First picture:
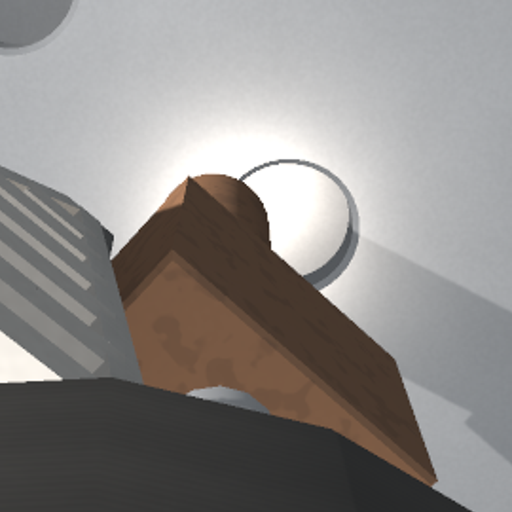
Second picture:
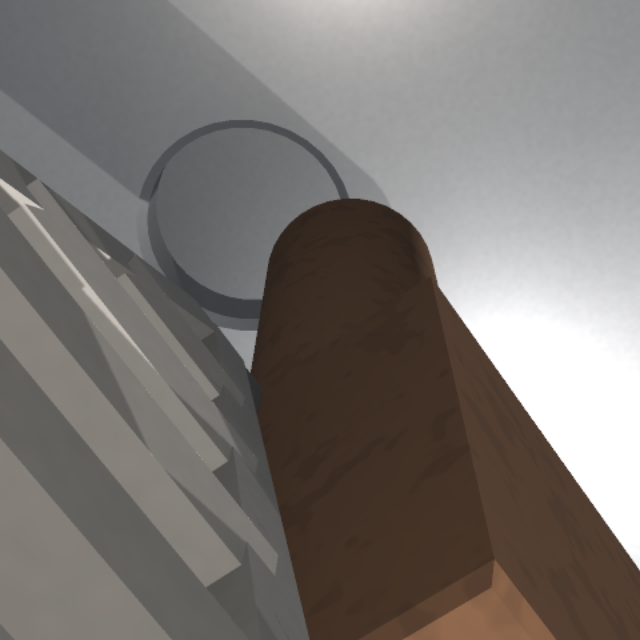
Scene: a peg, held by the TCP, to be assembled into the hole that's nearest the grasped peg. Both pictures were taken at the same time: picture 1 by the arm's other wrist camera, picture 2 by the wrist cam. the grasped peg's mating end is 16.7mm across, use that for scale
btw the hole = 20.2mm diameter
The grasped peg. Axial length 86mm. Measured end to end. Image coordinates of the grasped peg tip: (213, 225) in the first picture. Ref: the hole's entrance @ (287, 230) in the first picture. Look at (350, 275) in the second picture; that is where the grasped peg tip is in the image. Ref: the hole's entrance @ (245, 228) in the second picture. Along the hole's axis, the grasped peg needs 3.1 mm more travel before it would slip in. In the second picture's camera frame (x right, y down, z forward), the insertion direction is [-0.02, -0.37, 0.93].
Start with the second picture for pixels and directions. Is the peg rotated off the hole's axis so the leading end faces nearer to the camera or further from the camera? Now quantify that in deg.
nearer, 1°
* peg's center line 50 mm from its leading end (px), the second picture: (359, 528)
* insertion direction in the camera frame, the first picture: [0.03, -0.34, 0.94]
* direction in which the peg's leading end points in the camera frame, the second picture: [-0.03, -0.39, 0.92]
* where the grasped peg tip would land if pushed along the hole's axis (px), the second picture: (350, 266)
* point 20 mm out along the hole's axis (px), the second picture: (226, 290)
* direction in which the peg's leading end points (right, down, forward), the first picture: [0.04, -0.33, 0.94]
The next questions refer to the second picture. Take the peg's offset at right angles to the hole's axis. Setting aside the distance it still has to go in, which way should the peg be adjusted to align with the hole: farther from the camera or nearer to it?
Nearer
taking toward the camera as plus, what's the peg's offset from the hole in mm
-2.3 mm
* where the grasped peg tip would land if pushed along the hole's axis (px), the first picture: (213, 220)
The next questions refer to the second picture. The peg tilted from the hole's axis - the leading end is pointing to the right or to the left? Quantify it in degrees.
left, 1°
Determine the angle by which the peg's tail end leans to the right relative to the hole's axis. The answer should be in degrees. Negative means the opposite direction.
1
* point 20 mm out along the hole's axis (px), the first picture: (295, 268)
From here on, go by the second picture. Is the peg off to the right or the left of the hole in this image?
The right
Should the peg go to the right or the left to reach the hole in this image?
The left
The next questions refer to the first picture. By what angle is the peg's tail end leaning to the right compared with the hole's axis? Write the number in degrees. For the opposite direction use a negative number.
-1
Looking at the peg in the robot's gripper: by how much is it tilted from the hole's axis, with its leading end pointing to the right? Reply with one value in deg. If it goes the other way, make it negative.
1
